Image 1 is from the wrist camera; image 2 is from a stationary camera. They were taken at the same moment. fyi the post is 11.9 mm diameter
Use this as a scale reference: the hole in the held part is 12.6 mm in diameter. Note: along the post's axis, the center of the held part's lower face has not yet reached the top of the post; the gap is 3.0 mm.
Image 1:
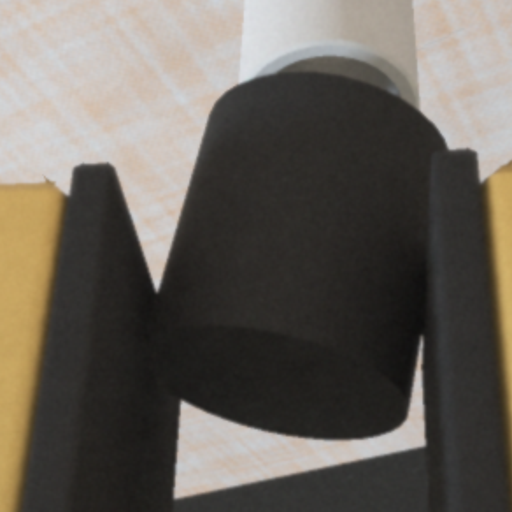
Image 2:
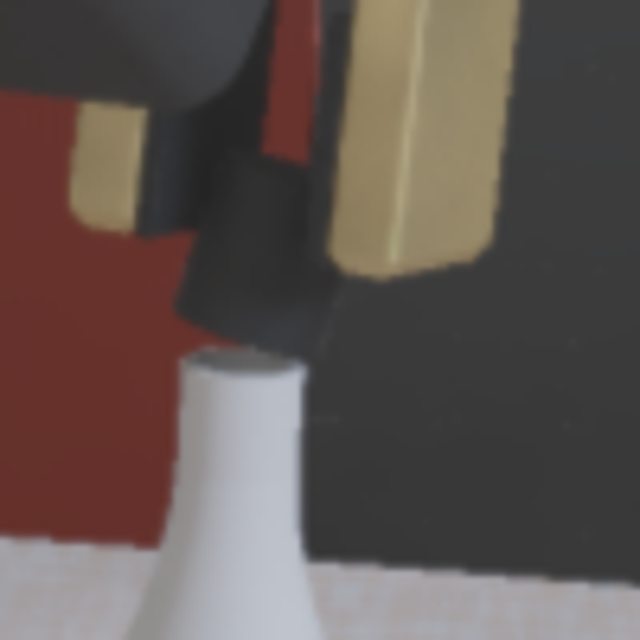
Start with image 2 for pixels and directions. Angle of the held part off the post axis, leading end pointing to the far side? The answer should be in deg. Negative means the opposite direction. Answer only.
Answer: -4
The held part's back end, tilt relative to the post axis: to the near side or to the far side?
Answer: Far side
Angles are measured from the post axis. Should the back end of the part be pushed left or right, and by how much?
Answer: Left, 14°
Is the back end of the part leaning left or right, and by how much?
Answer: Right, 14°
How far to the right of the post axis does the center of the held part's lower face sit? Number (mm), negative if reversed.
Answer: 0.0
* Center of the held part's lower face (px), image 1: (327, 146)
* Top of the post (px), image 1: (328, 113)
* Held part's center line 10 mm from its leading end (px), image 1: (296, 284)
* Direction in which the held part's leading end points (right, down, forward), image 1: [0.23, -0.87, 0.44]
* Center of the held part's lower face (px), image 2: (245, 332)
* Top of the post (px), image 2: (243, 362)
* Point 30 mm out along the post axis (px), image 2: (262, 66)
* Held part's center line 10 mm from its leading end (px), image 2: (276, 238)
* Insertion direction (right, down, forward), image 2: [-0.05, 0.96, 0.28]
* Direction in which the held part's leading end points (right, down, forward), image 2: [-0.30, 0.93, 0.21]
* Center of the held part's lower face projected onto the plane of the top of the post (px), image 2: (243, 362)
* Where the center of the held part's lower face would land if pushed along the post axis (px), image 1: (328, 113)
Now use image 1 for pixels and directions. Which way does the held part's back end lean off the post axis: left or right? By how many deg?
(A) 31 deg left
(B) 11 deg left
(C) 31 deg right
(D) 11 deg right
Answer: B
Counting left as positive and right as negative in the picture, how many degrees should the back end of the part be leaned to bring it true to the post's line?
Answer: -11°
